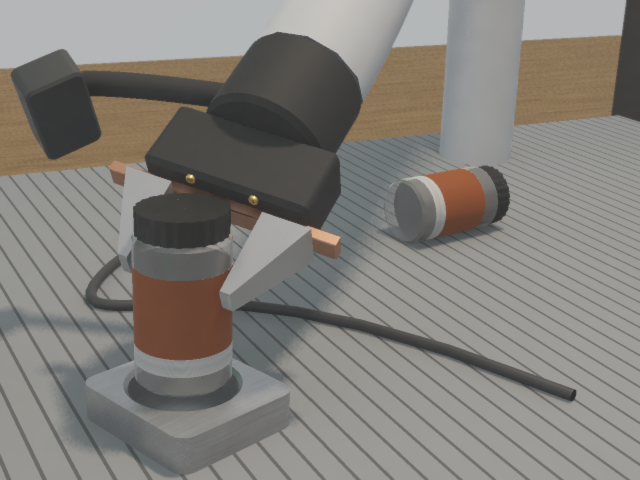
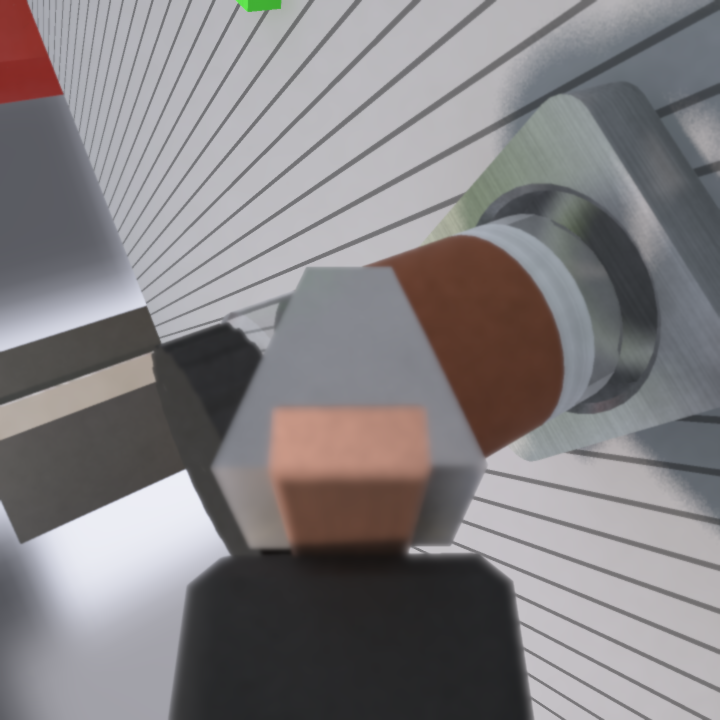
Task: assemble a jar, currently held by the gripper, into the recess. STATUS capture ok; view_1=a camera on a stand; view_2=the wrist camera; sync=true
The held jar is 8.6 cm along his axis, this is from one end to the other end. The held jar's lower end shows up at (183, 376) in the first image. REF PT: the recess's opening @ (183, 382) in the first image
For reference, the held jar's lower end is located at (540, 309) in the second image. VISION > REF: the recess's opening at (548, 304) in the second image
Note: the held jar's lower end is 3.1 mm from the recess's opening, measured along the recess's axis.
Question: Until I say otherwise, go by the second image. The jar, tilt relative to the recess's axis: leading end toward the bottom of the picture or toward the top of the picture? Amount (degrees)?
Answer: 0°
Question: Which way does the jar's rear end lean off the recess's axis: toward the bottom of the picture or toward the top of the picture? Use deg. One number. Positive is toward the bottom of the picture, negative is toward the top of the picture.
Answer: 0
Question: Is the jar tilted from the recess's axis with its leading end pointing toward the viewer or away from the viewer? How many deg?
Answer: 0°
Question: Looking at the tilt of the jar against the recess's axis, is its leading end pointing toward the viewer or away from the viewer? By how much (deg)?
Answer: 0°
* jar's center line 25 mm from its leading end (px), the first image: (183, 329)
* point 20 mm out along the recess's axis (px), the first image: (183, 344)
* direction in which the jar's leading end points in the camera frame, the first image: [-0.03, 0.94, 0.34]
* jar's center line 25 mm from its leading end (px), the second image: (462, 345)
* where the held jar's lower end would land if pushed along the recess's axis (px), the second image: (549, 305)
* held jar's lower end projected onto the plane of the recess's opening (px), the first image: (183, 382)
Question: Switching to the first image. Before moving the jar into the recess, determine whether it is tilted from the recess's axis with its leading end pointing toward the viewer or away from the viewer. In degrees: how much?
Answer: 0°
